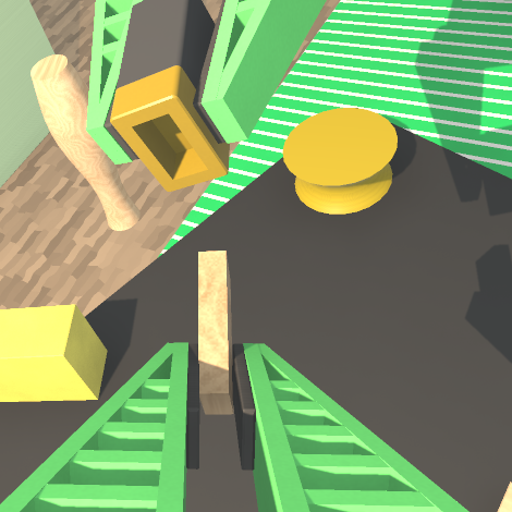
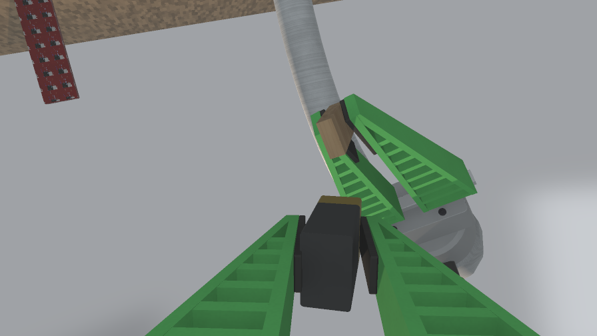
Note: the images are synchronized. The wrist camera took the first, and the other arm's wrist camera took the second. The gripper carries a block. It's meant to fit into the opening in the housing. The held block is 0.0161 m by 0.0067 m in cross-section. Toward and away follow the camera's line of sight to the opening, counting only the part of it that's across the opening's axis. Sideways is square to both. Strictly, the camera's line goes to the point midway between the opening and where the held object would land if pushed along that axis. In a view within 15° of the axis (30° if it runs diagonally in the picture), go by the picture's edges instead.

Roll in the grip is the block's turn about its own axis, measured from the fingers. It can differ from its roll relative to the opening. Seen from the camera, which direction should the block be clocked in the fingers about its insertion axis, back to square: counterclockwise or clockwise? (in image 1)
clockwise

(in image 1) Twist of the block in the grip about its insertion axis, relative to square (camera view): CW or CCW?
CCW

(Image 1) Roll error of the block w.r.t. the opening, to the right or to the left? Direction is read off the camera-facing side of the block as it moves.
right

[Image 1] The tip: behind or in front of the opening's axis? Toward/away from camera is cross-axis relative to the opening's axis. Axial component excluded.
behind

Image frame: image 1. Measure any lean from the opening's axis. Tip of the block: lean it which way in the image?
Right

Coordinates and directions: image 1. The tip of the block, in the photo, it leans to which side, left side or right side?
left

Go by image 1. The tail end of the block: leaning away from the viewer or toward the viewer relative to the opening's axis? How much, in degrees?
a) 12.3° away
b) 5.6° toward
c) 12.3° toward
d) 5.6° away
d

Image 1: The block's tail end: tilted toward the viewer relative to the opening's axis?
no
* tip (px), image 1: (215, 266)
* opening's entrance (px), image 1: (171, 148)
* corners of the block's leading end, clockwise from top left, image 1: (198, 251), (226, 250), (230, 280), (204, 281)
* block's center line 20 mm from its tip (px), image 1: (215, 340)
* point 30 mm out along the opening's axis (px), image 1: (157, 261)
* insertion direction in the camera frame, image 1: [0.10, -0.83, 0.55]
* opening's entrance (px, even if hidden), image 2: (340, 226)
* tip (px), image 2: (330, 139)
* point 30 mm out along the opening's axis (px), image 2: (347, 203)
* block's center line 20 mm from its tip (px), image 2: (337, 126)
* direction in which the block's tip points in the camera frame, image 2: [-0.22, 0.34, -0.91]
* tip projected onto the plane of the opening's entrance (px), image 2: (327, 142)
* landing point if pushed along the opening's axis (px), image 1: (216, 241)
